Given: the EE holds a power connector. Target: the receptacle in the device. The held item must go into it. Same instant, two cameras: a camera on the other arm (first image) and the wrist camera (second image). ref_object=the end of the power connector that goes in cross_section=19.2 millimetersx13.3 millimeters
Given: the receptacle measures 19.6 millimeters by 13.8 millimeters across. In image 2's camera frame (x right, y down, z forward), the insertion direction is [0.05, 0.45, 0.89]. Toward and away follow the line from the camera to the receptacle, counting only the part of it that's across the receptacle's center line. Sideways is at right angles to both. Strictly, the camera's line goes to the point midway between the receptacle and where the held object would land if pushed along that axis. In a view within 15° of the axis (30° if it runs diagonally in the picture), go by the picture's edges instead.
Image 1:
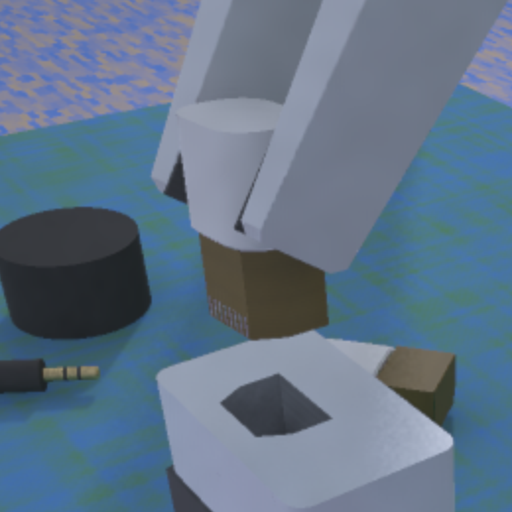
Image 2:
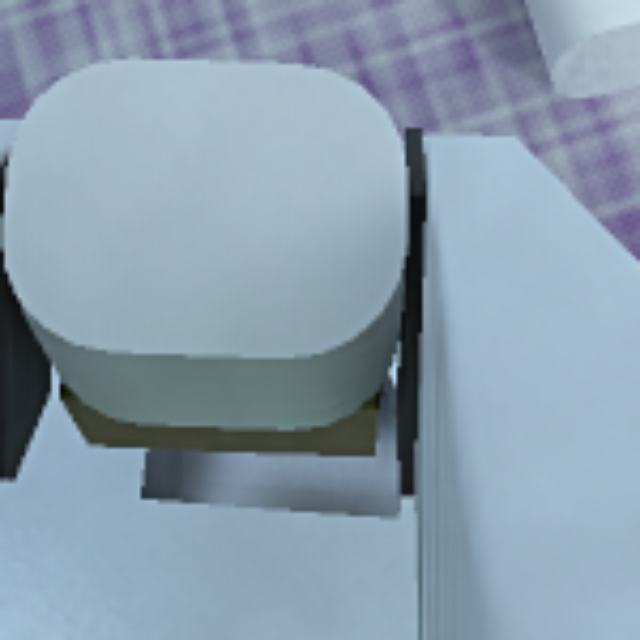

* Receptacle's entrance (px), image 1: (271, 407)
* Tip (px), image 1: (264, 318)
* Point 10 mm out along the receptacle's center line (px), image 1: (265, 359)
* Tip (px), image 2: (235, 356)
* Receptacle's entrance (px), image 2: (277, 421)
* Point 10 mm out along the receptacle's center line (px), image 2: (263, 385)
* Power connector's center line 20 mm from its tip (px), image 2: (219, 278)
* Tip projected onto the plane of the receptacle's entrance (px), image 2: (264, 426)
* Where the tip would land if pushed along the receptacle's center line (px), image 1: (276, 408)

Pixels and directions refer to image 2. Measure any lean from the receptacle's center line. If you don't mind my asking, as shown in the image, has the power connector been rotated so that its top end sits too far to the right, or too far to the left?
Its top end sits 3° too far to the right.

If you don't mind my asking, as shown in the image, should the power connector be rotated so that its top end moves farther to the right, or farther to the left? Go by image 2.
Its top end should move 3° farther to the left.

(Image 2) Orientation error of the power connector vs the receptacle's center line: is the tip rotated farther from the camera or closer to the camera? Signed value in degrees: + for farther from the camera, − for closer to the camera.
5

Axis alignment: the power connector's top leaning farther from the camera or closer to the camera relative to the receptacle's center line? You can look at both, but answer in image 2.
Closer

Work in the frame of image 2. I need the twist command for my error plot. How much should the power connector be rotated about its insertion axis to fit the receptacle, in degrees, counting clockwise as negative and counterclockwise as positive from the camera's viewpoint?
-3°

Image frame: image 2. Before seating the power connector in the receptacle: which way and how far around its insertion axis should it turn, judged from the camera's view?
clockwise 3°

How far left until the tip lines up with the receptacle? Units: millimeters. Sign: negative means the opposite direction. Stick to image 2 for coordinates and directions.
-1
